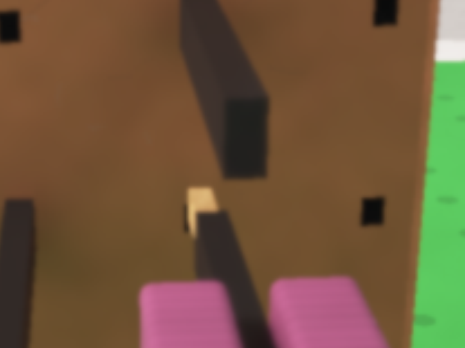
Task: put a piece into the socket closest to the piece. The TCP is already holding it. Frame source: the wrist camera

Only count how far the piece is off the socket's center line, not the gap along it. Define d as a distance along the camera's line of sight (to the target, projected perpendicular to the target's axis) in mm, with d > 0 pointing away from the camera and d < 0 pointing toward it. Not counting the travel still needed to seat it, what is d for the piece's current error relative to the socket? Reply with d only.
-4.5

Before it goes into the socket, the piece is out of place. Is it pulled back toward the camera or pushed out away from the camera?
Pulled back

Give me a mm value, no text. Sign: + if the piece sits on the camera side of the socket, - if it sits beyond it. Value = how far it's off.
4.5
